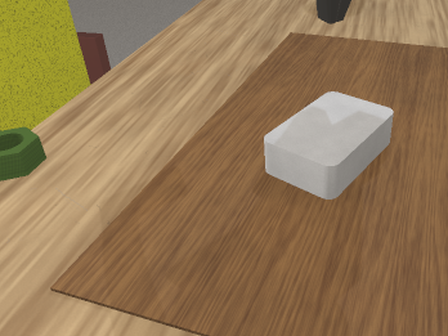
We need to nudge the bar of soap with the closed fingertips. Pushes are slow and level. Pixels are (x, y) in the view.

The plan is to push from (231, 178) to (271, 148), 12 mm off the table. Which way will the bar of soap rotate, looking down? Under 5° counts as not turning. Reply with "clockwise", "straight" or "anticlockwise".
clockwise
